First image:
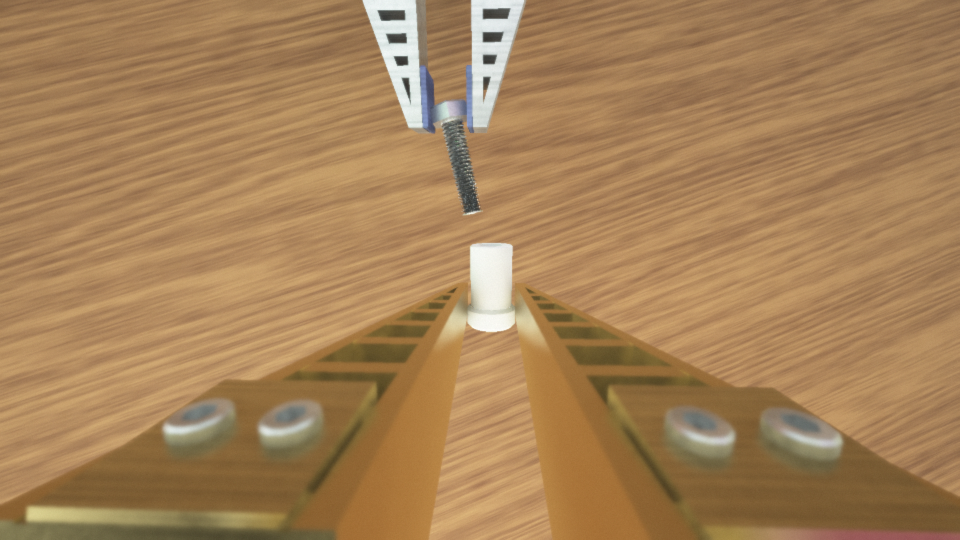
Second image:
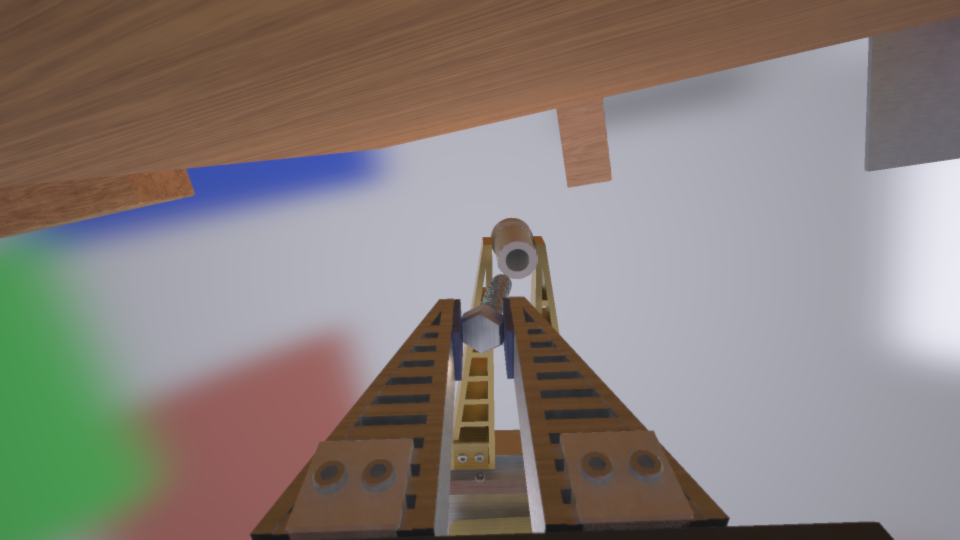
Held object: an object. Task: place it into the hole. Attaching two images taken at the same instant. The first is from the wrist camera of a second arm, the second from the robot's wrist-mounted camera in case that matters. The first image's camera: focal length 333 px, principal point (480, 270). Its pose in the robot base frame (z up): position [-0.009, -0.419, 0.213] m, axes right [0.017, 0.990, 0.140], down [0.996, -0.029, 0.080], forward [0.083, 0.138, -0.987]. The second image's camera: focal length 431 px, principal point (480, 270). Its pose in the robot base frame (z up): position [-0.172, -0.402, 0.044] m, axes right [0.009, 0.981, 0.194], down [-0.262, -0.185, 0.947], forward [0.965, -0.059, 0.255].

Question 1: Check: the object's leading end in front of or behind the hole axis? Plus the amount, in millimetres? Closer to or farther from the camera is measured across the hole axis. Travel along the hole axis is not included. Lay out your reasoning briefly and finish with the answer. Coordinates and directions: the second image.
The second image: leading end at (501, 283), hole at (517, 260)
The first image: leading end at (472, 213), hole at (491, 245)
Let g be the gap along the axis, d the offset away from the second image's camera, and s the offset to the right in the second image
s ≈ -7.7 mm
In the second image it looks 6.7 mm out along the axis: 0.35 g + 0.94 d + 0.06 s = 6.7
In the first image it looks 11.5 mm out along the axis: 0.99 g - 0.1 d + 0.02 s = 11.5
Solving: g = 12.1 mm, d = 3.1 mm
Answer: behind, 3.1 mm
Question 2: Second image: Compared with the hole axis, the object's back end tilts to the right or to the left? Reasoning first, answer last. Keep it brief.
Leading end at (501, 283)
30 mm back along its center line: (485, 321)
If it were straight, that would be at (507, 321)
The difference has a component of 21.2 px to the left
At about 3.27 px/mm, that's 21.2 / 3.27 = 6.5 mm
Its back end leans asin(6.5 / 30) = 13° that way, so its leading end points to the right
Answer: left
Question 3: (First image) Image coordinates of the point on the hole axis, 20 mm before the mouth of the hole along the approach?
(491, 191)
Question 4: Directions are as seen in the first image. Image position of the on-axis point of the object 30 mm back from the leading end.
(453, 128)
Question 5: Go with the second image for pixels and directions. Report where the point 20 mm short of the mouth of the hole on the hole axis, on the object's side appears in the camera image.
(522, 279)
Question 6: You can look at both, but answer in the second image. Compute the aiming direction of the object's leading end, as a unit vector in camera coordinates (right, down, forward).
[0.21, -0.36, 0.91]
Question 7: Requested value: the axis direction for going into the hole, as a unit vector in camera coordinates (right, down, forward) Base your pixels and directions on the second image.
[-0.01, -0.35, 0.93]
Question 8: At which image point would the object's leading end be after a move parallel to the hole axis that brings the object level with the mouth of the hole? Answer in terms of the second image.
(500, 271)
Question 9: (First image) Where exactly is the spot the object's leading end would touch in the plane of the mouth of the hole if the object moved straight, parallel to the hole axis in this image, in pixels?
(472, 246)
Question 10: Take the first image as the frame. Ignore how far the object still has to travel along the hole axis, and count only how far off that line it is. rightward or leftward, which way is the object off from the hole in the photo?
leftward
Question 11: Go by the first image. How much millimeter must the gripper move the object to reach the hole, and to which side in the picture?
7.0 mm to the right
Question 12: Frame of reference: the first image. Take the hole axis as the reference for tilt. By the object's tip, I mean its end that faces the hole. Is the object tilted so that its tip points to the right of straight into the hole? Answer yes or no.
yes
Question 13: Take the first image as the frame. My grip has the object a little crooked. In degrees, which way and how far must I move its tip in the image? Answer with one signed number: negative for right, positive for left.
13°
